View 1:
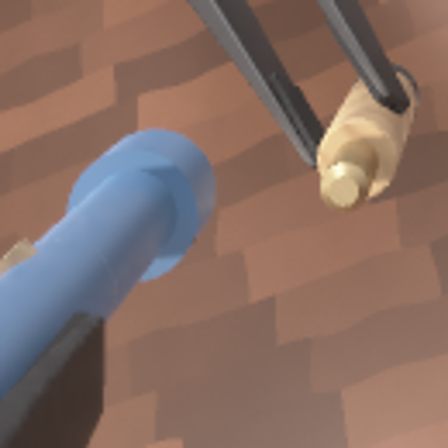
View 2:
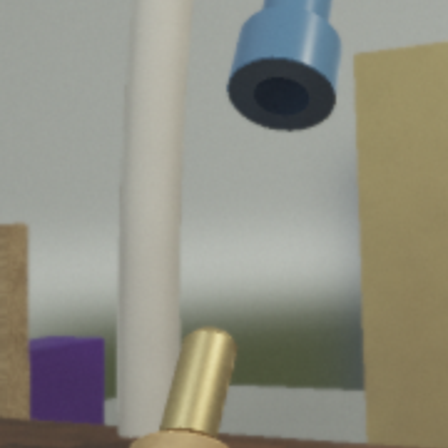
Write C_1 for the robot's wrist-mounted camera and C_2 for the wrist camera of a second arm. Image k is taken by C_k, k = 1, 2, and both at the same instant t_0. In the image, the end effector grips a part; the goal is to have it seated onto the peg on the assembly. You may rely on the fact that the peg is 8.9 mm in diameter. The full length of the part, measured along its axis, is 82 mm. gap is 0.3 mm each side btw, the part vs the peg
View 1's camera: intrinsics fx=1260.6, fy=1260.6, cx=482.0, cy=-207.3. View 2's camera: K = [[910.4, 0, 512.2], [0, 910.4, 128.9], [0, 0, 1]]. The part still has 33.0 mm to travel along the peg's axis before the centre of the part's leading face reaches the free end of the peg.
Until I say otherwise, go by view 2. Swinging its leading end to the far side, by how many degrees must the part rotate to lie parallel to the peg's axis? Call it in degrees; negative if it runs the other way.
+1

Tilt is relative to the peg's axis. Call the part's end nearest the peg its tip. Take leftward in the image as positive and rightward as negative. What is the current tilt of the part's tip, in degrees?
-2°

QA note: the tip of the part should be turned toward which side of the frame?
Left

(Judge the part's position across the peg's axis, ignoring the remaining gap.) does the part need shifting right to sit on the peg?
no

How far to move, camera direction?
26.2 mm away from the camera.
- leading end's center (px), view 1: (155, 190)
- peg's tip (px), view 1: (343, 191)
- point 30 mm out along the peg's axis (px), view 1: (317, 249)
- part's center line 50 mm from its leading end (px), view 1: (44, 311)
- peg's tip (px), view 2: (212, 335)
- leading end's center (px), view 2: (281, 96)
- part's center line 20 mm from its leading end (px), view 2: (295, 20)
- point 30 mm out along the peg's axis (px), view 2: (247, 195)
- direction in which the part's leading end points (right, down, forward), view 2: [0.04, 0.74, -0.67]
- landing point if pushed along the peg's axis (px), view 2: (244, 255)
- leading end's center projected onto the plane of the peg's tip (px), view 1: (207, 135)
